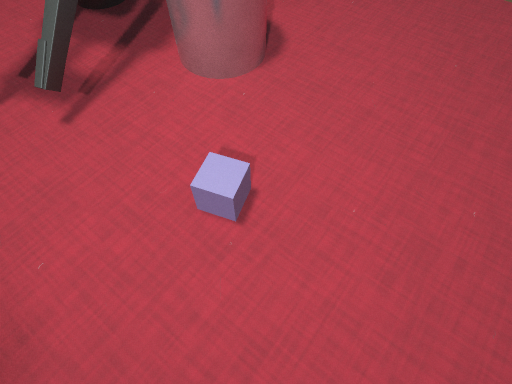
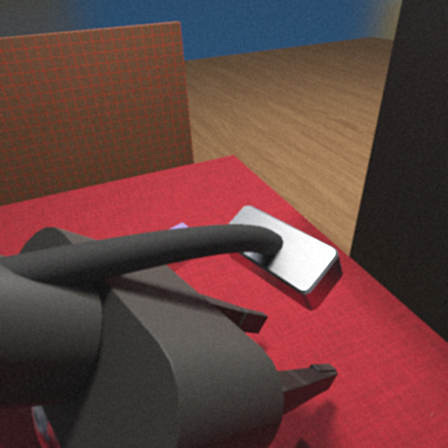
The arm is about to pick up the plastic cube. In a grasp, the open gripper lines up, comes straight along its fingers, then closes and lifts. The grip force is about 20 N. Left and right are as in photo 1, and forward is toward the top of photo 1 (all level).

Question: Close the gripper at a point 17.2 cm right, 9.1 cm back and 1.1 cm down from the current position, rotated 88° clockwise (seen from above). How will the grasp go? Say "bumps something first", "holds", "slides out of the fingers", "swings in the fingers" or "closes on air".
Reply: holds
